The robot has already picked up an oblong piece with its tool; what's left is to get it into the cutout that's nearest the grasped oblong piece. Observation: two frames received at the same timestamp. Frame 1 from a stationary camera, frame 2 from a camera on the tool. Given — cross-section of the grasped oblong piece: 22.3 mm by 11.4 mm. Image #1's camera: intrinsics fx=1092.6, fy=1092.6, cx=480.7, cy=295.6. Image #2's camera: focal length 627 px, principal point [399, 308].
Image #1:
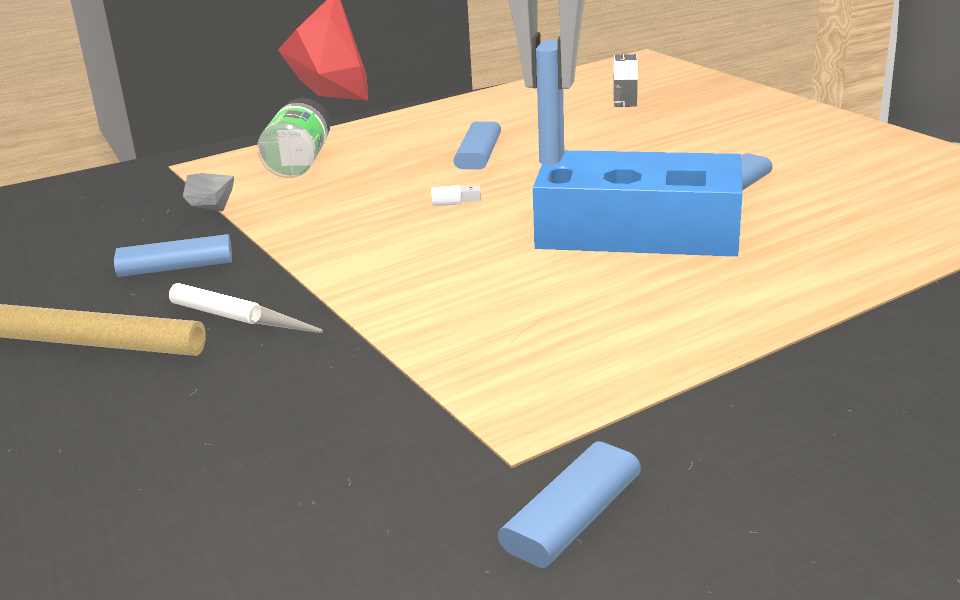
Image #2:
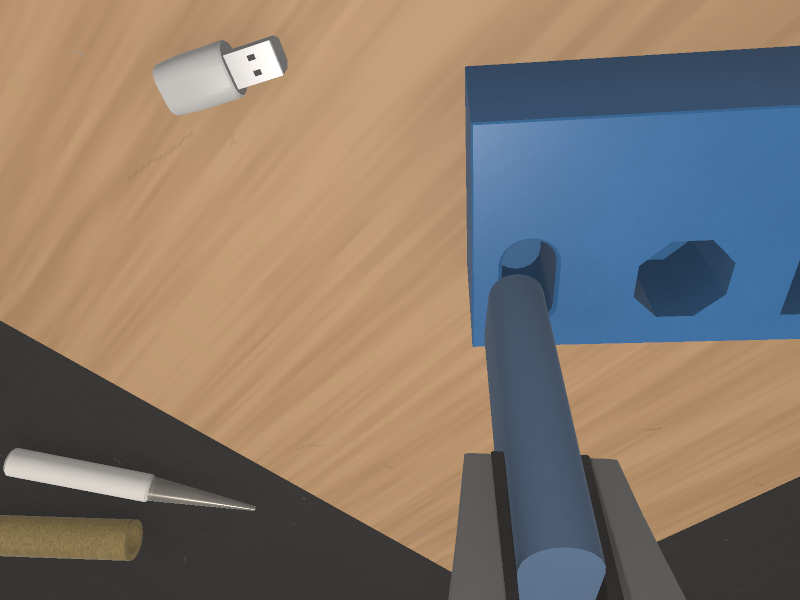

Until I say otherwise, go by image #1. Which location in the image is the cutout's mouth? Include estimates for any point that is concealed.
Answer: [560, 174]
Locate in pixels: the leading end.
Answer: [551, 157]
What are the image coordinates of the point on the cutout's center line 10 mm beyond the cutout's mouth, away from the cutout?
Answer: [560, 157]
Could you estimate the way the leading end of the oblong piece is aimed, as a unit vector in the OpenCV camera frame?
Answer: [0.05, 0.88, 0.47]
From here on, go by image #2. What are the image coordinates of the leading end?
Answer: [512, 317]
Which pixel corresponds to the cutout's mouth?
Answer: [528, 285]
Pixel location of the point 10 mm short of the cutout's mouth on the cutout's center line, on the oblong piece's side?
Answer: [533, 312]
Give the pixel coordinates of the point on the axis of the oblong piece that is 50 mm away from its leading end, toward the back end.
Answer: [543, 519]
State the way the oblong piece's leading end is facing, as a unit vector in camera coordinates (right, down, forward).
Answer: [0.05, -0.60, 0.80]
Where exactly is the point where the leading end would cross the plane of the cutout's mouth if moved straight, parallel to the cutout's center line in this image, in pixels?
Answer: [508, 288]
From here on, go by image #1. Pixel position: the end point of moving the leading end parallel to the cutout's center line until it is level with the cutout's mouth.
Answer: [552, 175]
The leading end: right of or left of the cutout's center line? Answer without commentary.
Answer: left
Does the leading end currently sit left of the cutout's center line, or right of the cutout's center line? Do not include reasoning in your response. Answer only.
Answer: left
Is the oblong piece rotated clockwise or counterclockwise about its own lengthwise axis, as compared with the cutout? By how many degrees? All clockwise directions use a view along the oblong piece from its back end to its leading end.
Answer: clockwise, 5 degrees
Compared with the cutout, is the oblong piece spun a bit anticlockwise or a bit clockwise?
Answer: clockwise
